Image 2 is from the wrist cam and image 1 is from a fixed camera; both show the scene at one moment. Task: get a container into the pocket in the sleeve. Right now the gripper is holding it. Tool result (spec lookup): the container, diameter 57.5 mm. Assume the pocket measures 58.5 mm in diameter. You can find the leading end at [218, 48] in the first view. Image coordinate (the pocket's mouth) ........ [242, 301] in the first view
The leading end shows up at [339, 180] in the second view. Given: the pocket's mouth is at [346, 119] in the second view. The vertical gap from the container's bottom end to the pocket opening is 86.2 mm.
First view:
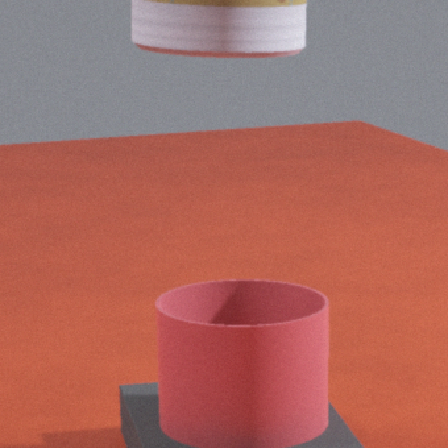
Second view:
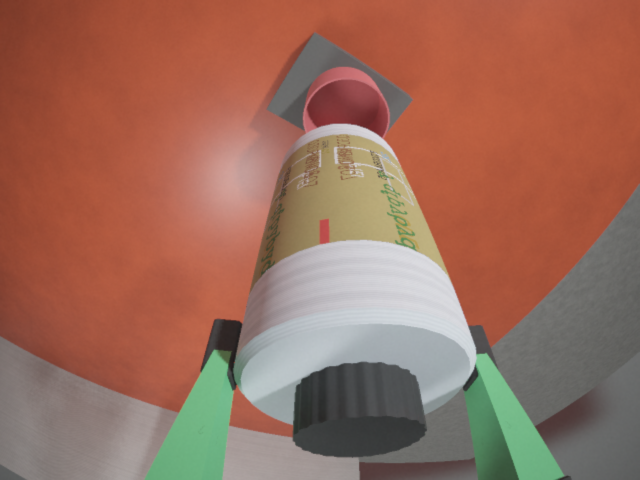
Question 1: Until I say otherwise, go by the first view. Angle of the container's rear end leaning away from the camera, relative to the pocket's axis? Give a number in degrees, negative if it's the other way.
1
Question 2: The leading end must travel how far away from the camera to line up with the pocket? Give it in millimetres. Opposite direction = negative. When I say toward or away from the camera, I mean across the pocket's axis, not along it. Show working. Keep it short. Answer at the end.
The first view: leading end at [218, 48], pocket at [242, 301]
The second view: leading end at [339, 180], pocket at [346, 119]
Let g be the gap along the axis, d the offset away from the first view's camera, and s the offset to the right in the first view
s ≈ -6.6 mm
In the first view it looks 84.1 mm out along the axis: 0.96 g + 0.27 d = 84.1
In the second view it looks 27.9 mm out along the axis: 0.32 g - 0.77 d - 0.56 s = 27.9
Solving: g = 86.4 mm, d = 4.5 mm
Final answer: -4.5
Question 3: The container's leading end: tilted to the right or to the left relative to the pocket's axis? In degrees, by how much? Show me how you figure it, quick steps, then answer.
Leading end at [218, 48]
10 mm back along its center line: [219, 17]
If it were straight, that would be at [218, 17]
The difference has a component of 0.9 px to the right
At about 3.02 px/mm, that's 0.9 / 3.02 = 0.3 mm
Its rear end leans asin(0.3 / 10) = 2° that way, so its leading end points to the left
Final answer: 2° left
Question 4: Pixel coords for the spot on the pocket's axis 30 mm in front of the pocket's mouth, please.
[241, 217]
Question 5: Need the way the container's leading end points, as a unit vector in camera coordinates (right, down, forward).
[-0.04, 0.93, 0.35]
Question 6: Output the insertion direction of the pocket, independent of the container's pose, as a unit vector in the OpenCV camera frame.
[-0.01, 0.93, 0.37]
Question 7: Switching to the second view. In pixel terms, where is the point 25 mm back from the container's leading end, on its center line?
[342, 208]
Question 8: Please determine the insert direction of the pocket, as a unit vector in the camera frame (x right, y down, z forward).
[0.00, -0.60, 0.80]
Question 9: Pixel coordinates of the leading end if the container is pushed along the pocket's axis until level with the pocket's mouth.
[335, 121]
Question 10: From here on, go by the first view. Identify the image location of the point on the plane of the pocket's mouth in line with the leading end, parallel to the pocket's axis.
[223, 298]
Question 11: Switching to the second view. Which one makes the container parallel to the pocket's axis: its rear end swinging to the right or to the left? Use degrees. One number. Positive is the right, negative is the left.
-1
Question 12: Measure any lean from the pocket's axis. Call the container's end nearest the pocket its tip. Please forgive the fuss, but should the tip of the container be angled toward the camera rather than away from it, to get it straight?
Yes
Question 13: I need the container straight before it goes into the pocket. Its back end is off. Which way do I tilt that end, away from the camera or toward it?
Away from the camera.
